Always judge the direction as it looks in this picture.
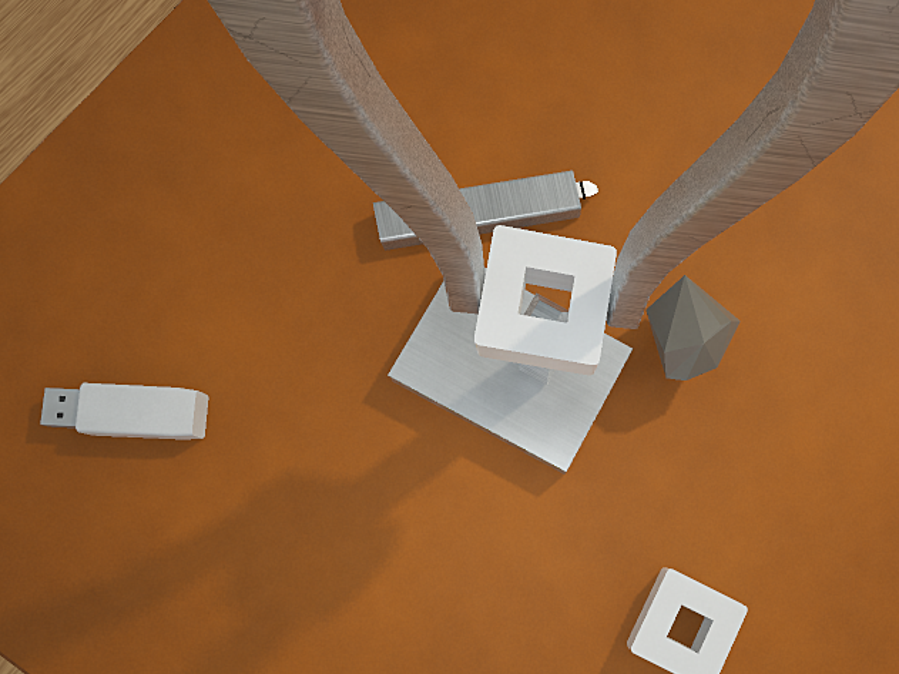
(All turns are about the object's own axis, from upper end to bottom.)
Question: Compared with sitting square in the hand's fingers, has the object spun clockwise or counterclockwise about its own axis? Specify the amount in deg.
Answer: 4.8 deg clockwise
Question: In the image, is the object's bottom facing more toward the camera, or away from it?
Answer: Away
